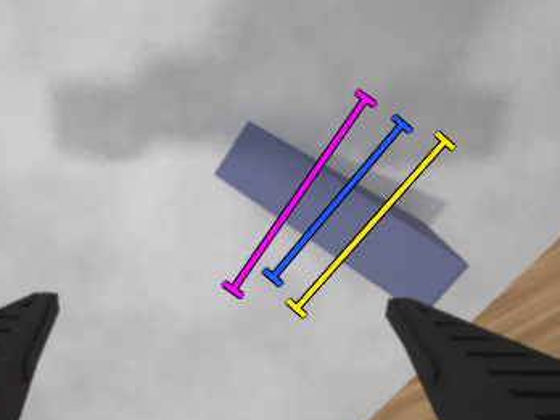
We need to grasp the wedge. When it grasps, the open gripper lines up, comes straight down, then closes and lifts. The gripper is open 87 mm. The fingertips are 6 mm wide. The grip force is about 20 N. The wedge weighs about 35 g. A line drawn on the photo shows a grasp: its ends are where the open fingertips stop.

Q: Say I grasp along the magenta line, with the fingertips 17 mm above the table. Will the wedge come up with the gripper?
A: No.
